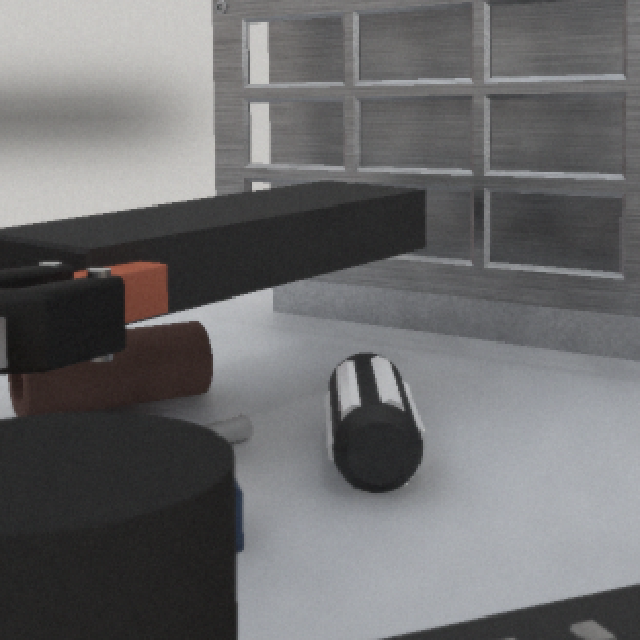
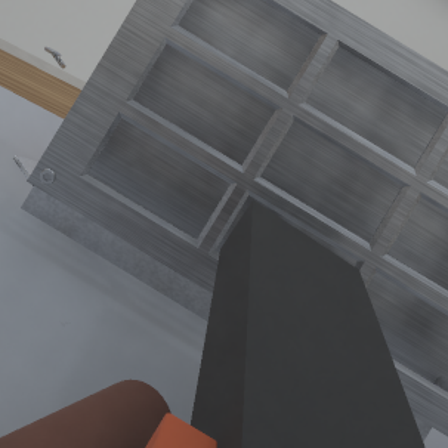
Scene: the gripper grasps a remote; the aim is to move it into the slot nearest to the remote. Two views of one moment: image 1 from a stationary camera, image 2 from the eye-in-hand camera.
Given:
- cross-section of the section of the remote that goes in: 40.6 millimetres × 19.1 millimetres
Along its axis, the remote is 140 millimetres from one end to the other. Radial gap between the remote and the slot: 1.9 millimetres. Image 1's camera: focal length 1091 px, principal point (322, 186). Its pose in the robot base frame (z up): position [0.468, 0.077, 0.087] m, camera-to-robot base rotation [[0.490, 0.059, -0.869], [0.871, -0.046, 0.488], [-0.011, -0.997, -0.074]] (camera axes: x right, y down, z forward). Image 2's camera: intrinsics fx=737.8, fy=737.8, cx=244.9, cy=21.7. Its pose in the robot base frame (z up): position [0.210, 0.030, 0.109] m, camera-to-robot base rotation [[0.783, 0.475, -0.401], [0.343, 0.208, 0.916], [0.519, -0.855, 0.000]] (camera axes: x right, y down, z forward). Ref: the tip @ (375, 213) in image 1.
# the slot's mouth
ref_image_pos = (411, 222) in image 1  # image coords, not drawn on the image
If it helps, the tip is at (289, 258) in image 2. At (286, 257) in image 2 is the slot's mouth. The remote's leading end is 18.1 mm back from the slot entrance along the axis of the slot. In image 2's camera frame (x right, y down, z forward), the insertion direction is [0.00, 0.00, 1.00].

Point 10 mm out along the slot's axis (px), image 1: (395, 225)
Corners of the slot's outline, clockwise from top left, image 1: (358, 186), (468, 191), (468, 260), (359, 250)
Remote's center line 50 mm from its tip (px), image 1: (278, 232)
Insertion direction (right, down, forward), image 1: [0.60, -0.07, 0.80]
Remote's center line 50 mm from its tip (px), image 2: (296, 324)
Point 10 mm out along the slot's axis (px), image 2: (288, 266)
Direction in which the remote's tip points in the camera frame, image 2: [0.02, -0.02, 1.00]
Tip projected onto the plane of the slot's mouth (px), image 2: (286, 241)
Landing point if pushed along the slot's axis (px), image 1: (404, 208)

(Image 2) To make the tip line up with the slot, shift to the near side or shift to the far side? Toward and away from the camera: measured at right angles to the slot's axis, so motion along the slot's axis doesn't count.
Far side

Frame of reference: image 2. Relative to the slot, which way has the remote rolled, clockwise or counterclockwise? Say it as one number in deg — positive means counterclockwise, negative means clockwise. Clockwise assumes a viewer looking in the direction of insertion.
-2

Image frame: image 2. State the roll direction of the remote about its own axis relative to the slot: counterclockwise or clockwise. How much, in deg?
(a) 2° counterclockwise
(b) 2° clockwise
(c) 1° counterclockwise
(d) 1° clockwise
b

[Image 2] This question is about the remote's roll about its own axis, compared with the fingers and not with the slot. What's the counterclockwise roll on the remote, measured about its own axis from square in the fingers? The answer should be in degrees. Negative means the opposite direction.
-2

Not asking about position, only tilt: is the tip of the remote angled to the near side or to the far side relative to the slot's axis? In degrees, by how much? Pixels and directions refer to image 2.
Near side, 1°

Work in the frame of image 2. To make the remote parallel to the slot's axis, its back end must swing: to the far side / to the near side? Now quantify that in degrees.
Near side, 1°

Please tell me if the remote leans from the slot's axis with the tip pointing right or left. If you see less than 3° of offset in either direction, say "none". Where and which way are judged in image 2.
none

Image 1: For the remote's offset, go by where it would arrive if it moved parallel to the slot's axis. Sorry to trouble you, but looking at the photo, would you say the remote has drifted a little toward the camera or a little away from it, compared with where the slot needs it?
away

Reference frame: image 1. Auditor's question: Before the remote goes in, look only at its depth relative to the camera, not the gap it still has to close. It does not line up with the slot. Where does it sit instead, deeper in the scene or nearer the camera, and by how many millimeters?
Deeper in the scene, 2.0 mm

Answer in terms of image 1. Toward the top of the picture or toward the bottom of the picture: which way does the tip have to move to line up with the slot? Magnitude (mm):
Down, 5.2 mm

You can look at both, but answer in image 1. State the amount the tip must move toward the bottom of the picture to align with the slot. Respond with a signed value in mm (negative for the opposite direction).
5.2
